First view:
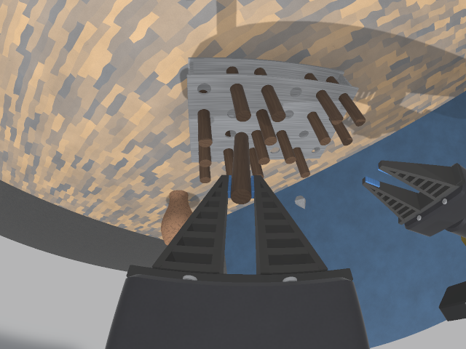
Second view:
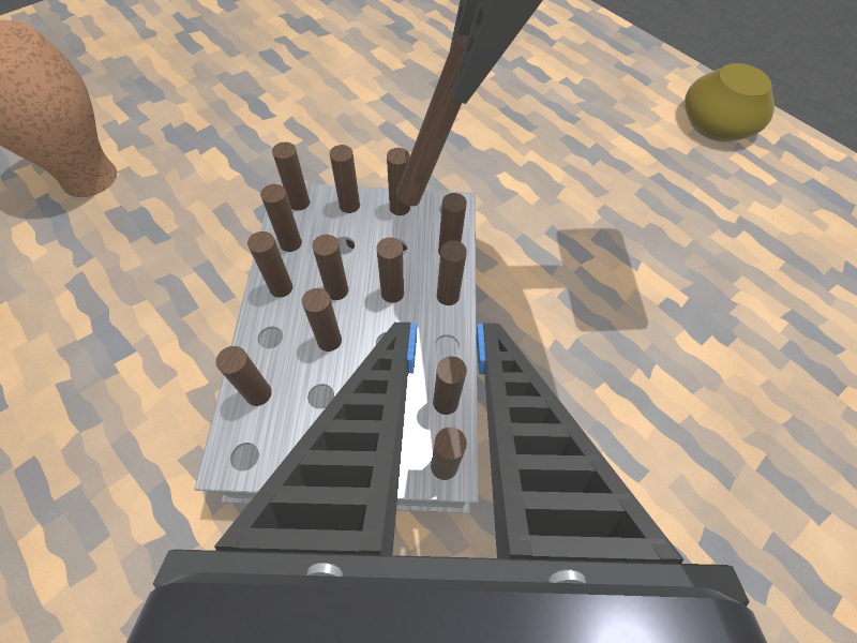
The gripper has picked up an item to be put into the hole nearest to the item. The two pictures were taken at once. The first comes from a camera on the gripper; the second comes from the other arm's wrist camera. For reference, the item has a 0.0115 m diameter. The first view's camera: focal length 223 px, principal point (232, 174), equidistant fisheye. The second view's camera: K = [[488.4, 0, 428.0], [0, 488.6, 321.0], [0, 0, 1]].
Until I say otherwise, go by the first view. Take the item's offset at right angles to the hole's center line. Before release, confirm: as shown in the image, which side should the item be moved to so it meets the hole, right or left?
Left
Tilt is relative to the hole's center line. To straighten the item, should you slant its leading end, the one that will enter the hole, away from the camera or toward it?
toward
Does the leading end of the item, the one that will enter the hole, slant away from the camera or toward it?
away
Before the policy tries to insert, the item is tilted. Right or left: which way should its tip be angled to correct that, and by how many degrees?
Left, 6 degrees
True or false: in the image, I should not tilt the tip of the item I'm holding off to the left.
False
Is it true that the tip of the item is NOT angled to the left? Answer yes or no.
yes
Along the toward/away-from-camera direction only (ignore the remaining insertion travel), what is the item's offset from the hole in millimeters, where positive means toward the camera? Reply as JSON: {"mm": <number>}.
{"mm": 6}
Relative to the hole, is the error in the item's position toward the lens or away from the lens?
Toward the lens
